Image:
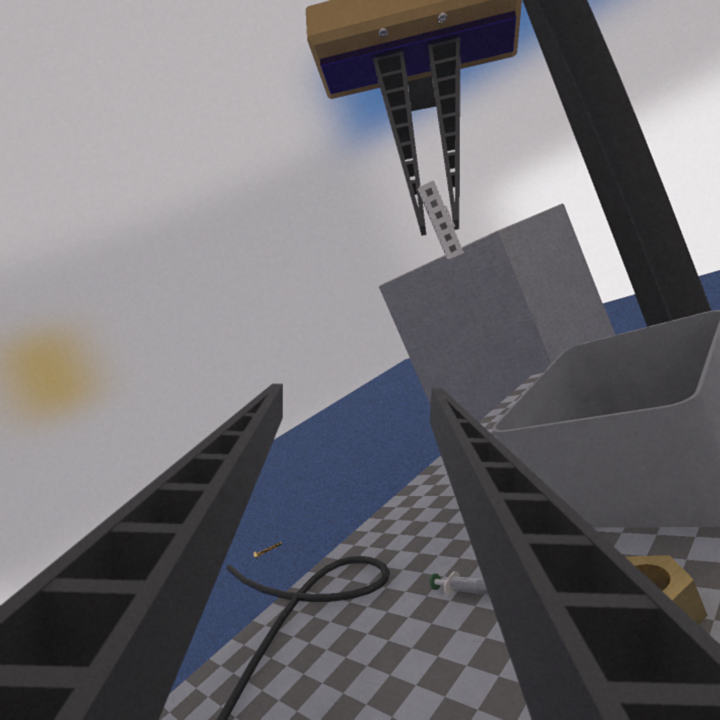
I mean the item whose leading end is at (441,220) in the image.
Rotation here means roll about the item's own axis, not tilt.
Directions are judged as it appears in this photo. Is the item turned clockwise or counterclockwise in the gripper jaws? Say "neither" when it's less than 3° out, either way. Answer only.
Counterclockwise
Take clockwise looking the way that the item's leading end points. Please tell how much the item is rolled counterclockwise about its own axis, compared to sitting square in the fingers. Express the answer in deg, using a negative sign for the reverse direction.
-15
